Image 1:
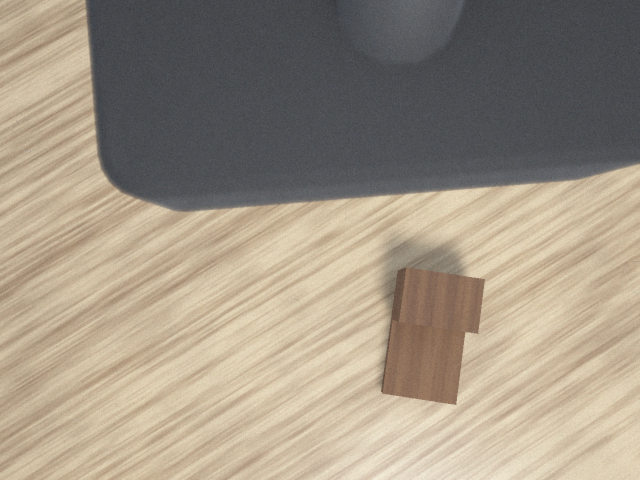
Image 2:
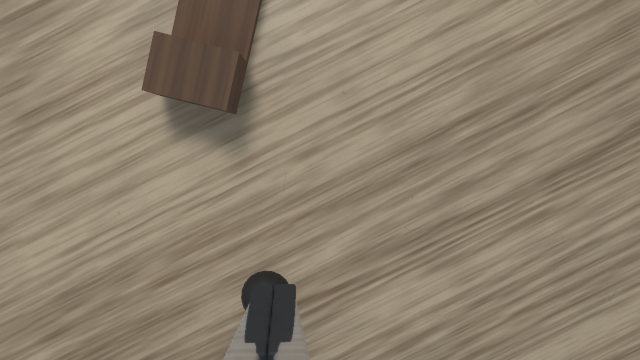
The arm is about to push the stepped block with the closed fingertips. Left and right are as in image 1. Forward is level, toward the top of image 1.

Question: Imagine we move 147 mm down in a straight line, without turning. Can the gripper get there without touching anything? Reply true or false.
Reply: true
